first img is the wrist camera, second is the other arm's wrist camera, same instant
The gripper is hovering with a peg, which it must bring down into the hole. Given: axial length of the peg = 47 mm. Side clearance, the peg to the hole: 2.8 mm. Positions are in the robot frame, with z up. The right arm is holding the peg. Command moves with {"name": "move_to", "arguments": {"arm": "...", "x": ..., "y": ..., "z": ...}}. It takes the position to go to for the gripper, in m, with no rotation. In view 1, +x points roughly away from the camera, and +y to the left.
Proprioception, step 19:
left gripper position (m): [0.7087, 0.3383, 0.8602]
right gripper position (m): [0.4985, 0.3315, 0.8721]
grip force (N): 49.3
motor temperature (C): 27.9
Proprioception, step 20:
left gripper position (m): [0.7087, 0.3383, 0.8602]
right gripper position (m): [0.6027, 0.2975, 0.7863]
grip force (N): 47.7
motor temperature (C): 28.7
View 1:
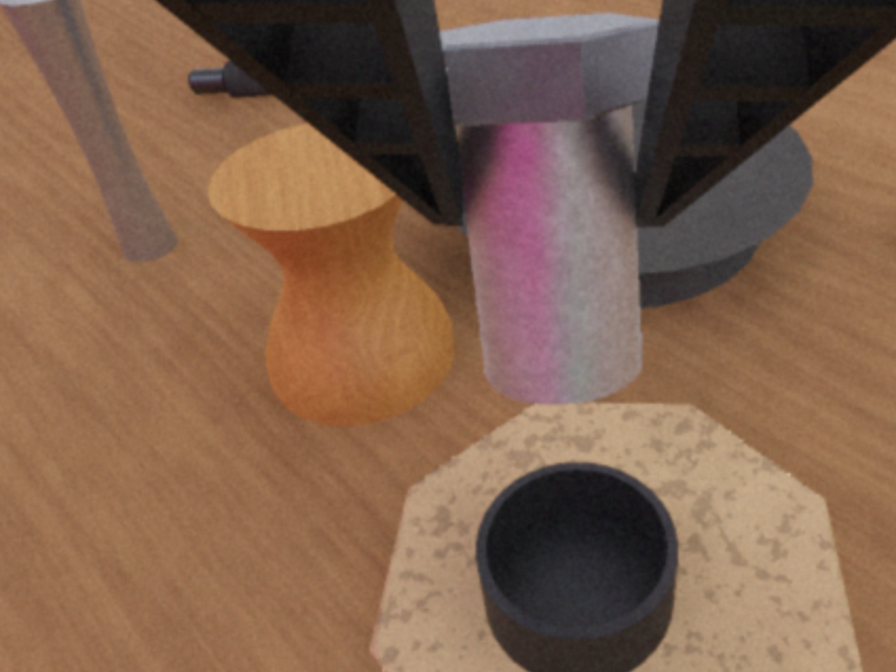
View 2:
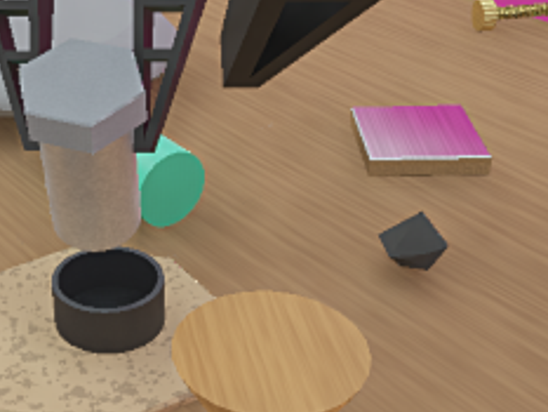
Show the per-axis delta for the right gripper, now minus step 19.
[0.1042, -0.0340, -0.0858]
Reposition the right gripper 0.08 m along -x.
{"name": "move_to", "arguments": {"arm": "right", "x": 0.5227, "y": 0.2975, "z": 0.7863}}
